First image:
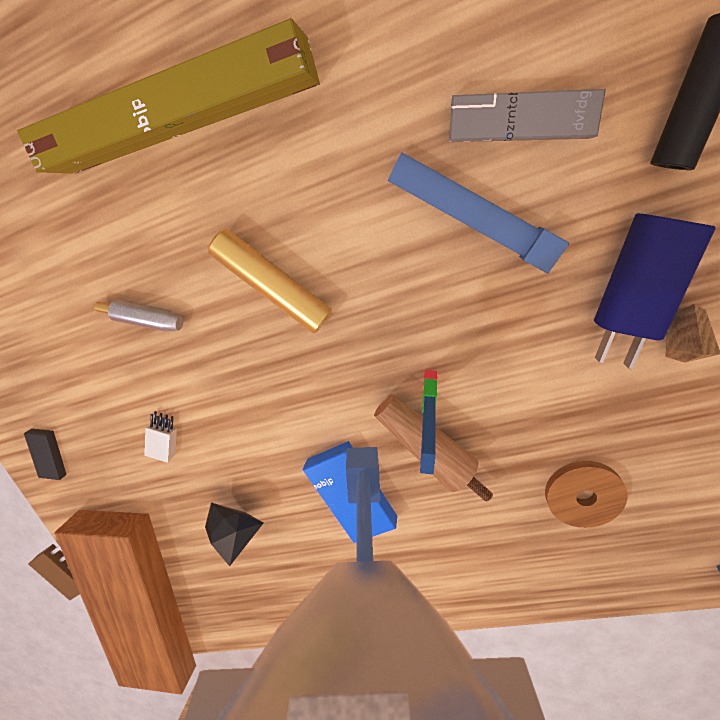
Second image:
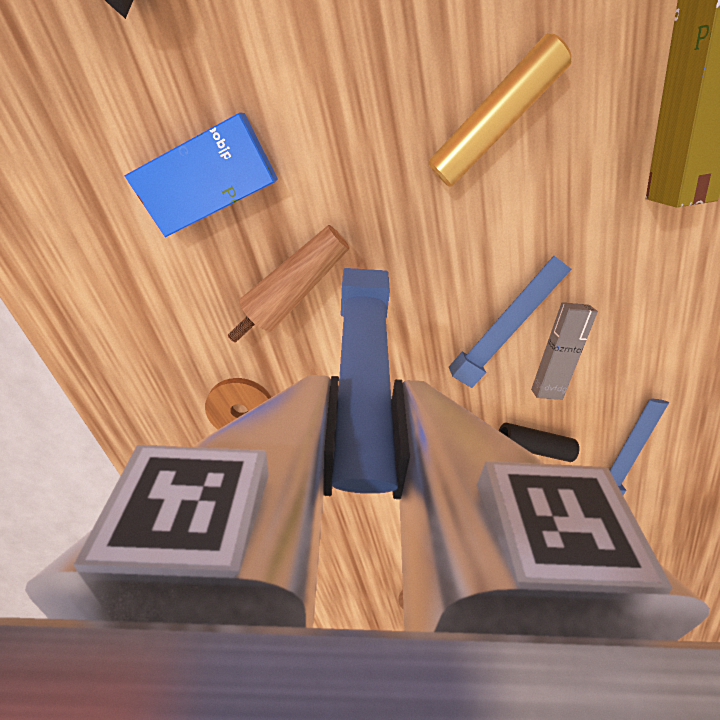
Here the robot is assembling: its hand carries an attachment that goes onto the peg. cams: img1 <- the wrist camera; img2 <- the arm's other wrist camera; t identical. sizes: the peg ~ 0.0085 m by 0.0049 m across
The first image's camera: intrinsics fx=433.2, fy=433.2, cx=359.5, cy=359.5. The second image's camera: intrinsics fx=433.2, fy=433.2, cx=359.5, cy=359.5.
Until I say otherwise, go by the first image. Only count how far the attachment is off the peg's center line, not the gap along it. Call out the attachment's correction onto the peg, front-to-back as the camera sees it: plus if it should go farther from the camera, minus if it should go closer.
-3.8 mm

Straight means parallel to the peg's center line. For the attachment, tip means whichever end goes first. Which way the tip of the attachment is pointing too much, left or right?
It points too much to the left.

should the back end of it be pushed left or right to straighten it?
left

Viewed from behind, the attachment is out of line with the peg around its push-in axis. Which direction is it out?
Counterclockwise

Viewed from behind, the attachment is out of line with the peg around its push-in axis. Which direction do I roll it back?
Clockwise

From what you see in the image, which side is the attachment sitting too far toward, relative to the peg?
The left

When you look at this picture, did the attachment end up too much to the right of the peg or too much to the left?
left

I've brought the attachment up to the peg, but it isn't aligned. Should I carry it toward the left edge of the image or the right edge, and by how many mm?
The right edge, 22.9 mm
